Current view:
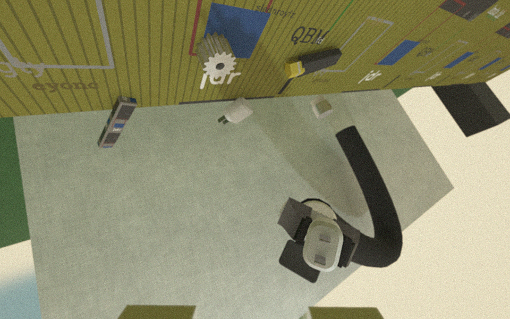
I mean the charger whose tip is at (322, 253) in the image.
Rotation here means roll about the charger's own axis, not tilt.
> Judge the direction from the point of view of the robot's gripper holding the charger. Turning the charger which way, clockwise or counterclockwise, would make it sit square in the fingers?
Counterclockwise

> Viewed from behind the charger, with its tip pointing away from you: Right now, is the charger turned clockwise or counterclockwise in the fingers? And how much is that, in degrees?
Clockwise, 10 deg

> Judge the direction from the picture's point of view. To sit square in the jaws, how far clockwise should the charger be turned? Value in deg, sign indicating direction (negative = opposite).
10
